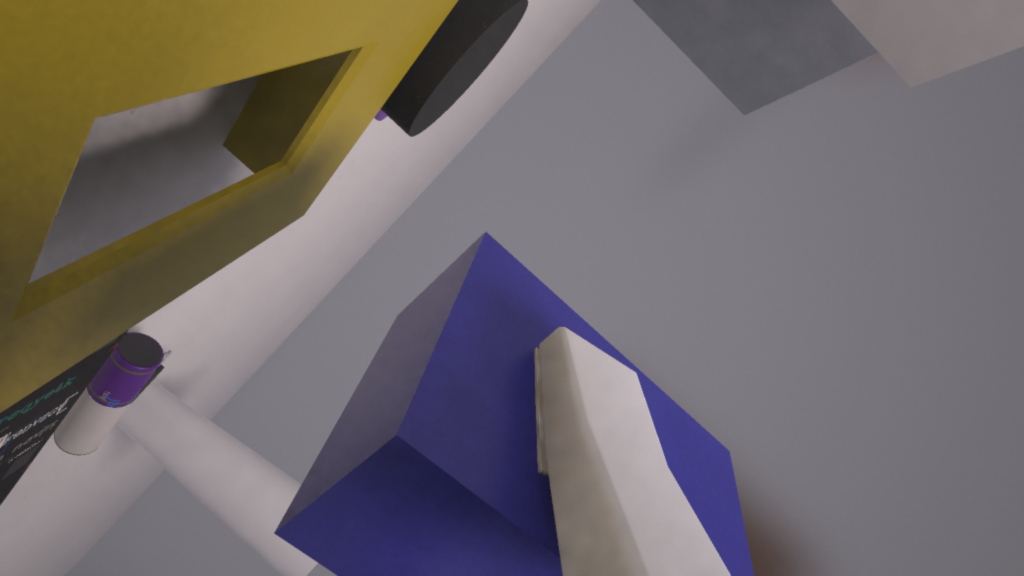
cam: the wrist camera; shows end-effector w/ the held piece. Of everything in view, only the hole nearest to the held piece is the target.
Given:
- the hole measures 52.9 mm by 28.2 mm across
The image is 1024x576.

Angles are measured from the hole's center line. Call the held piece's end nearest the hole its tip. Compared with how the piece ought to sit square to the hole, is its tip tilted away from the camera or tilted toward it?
Toward it
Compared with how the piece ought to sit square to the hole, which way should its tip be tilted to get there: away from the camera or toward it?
Away from the camera
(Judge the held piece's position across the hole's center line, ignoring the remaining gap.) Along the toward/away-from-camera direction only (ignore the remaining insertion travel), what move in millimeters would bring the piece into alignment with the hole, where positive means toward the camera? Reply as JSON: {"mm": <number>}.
{"mm": 5}
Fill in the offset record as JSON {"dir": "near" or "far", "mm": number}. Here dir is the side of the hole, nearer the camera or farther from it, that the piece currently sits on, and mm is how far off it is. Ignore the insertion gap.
{"dir": "far", "mm": 5}
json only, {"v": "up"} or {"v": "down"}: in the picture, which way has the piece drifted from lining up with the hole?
{"v": "down"}
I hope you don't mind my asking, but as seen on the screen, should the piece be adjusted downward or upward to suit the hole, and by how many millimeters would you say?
Upward, 6 mm
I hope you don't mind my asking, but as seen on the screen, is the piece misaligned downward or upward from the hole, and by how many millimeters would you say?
Downward, 6 mm
